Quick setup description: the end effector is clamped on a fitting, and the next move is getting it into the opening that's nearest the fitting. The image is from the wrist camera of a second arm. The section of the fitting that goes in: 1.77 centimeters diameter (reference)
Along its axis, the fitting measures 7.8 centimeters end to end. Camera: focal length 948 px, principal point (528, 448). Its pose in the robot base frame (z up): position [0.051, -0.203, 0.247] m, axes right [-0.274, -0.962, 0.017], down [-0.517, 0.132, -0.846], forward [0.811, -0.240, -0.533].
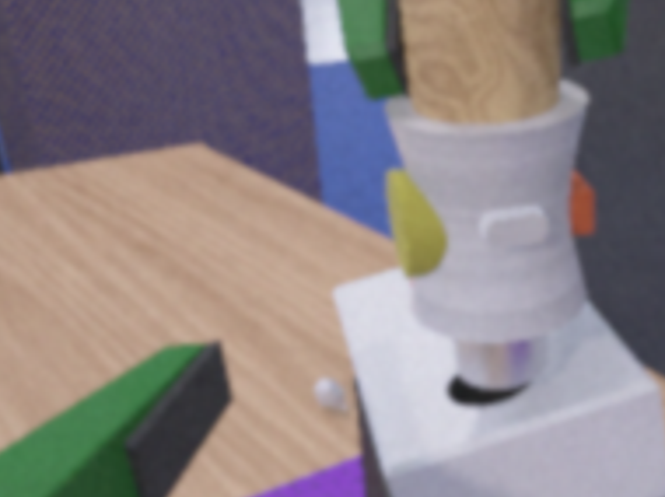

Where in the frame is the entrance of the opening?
(489, 381)

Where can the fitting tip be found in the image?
(501, 364)

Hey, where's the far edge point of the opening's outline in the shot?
(484, 360)

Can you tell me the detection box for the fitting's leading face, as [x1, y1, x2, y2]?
[457, 341, 545, 388]

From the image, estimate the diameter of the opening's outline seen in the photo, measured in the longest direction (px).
91 px

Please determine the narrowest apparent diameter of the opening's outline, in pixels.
46 px

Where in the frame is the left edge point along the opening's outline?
(445, 393)

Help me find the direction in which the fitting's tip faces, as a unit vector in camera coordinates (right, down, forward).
[0.03, 0.80, 0.59]

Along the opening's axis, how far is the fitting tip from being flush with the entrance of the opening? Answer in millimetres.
7.0 mm

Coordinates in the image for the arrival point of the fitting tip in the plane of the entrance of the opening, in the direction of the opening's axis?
(508, 394)

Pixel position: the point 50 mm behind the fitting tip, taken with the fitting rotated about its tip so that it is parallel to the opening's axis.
(435, 97)

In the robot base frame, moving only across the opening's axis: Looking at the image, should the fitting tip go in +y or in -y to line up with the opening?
+y

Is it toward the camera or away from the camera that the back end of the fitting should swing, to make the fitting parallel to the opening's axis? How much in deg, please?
away, 2°

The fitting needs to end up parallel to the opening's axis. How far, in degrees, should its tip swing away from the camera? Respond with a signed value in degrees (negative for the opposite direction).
-2

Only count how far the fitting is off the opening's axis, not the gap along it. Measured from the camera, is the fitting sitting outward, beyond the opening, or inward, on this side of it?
Inward

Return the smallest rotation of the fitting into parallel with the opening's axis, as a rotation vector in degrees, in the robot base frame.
[-9, 3, -1]

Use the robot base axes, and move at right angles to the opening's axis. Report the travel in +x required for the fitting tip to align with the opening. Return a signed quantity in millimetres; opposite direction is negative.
6.9

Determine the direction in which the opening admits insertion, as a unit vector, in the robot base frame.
[0.00, -0.22, -0.98]

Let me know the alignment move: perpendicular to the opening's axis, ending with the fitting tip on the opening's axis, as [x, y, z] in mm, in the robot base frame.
[6.9, 2.2, -0.5]

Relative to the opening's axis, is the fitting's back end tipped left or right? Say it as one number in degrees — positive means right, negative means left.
9

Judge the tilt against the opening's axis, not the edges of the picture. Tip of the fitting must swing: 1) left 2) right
2
